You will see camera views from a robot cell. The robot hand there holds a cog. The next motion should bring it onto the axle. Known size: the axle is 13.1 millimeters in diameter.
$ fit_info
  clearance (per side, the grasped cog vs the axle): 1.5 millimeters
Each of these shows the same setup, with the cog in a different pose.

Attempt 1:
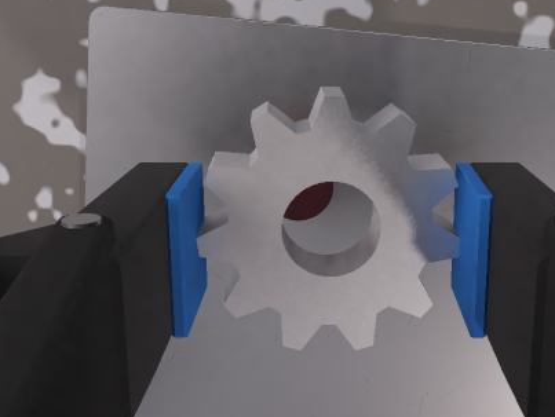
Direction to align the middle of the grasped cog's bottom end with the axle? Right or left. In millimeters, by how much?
Left, 5.3 mm

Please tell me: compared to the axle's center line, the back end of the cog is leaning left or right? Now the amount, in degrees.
Right, 4°

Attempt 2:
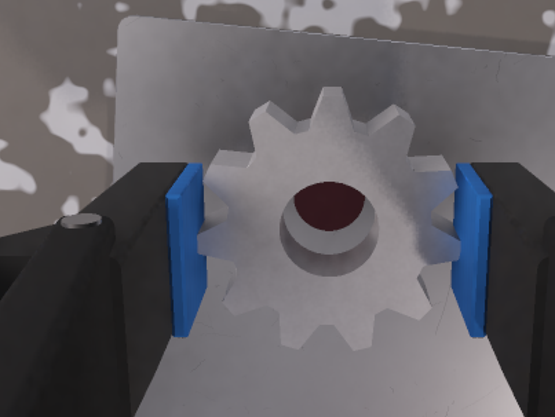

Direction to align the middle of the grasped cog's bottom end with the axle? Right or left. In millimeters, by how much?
0.0 mm

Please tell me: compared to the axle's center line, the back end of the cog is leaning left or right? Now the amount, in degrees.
0°

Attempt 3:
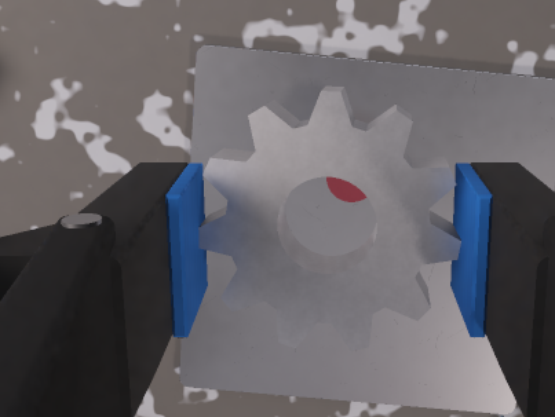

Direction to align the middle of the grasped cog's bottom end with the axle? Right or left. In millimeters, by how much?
Right, 5.4 mm

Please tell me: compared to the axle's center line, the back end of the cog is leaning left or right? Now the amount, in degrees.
Left, 4°

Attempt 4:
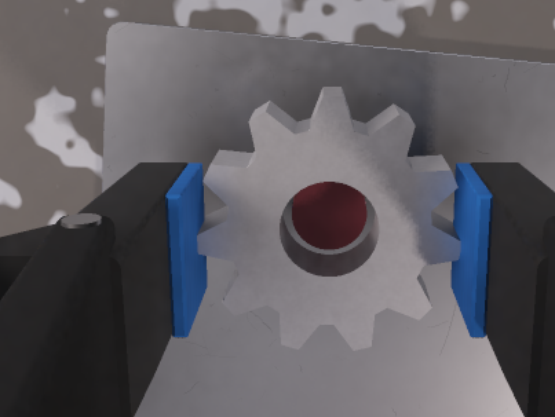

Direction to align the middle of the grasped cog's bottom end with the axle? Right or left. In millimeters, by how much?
0.0 mm

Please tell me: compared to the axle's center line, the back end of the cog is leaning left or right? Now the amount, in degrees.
0°

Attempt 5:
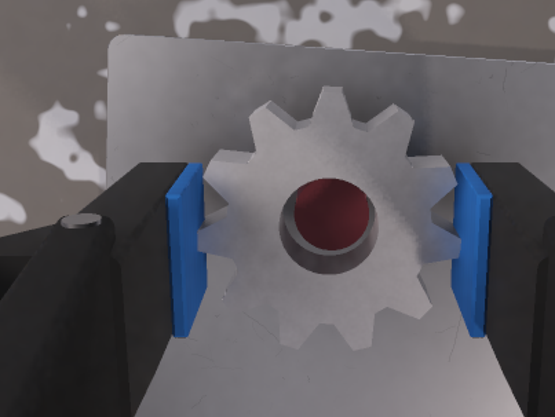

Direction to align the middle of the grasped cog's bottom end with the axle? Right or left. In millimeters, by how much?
Right, 0.4 mm

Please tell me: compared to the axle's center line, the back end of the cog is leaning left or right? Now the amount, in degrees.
0°

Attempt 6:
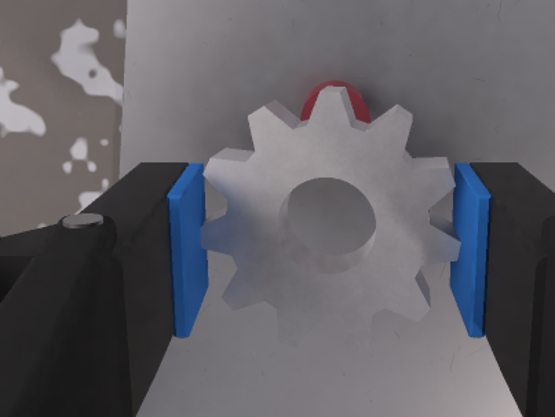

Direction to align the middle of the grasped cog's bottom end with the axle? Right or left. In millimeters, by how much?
Right, 0.5 mm

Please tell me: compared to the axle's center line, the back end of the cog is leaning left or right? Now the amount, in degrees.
Left, 6°

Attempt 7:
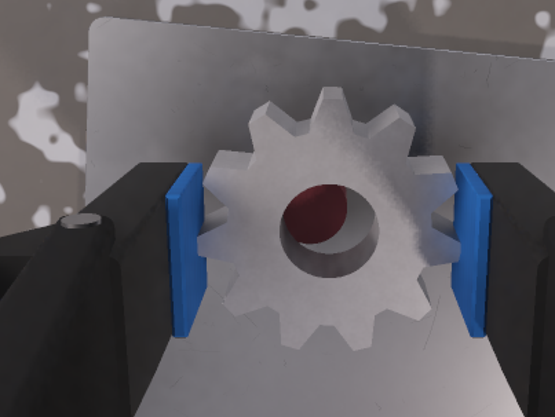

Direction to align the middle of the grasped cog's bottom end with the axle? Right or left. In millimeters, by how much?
Left, 3.4 mm

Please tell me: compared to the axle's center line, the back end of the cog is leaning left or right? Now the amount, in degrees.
0°
